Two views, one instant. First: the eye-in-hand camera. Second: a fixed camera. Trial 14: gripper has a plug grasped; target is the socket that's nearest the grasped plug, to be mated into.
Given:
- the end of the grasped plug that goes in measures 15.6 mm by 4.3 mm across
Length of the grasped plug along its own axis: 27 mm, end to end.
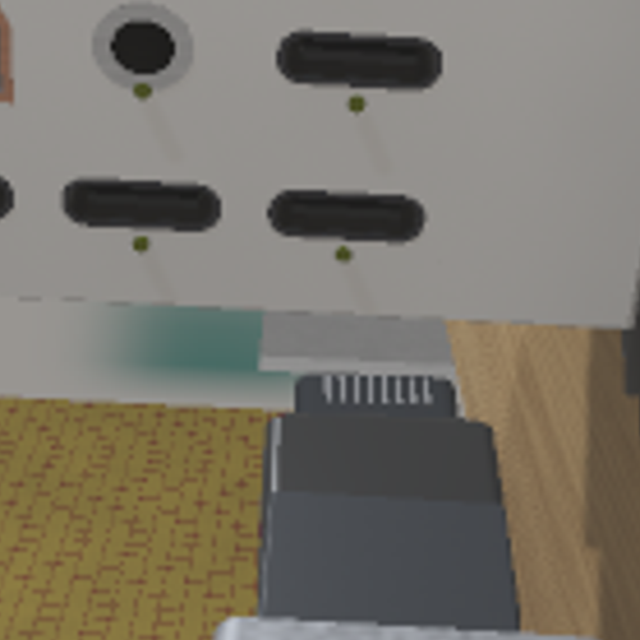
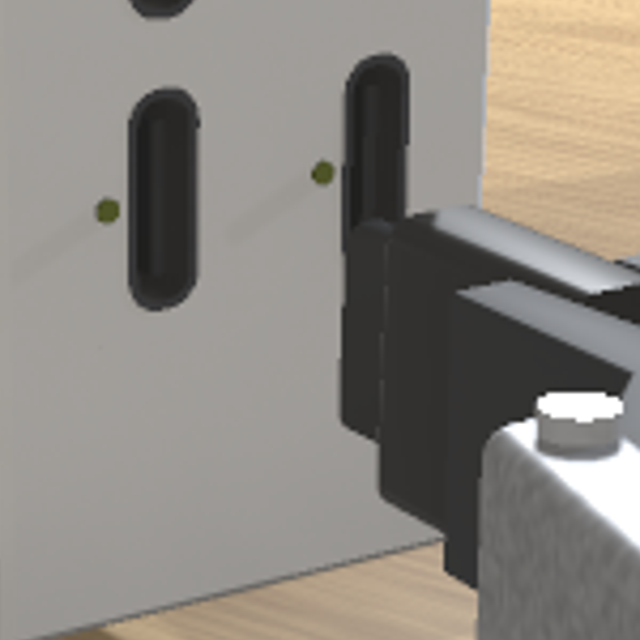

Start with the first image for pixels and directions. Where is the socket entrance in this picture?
[346, 216]

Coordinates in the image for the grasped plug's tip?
[374, 390]

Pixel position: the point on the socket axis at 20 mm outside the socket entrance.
[345, 336]

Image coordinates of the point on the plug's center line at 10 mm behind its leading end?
[378, 469]

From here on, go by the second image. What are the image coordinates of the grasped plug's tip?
[363, 324]

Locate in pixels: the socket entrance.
[163, 200]

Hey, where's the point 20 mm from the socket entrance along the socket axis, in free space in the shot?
[310, 261]

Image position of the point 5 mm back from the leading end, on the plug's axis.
[405, 344]

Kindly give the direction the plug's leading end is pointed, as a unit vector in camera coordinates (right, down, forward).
[-0.49, -0.35, 0.80]

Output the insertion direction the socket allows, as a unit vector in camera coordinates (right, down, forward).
[-0.49, -0.33, 0.81]

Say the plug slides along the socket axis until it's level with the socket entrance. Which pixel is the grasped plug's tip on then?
[160, 236]

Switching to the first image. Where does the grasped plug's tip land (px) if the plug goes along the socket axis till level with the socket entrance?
[371, 219]
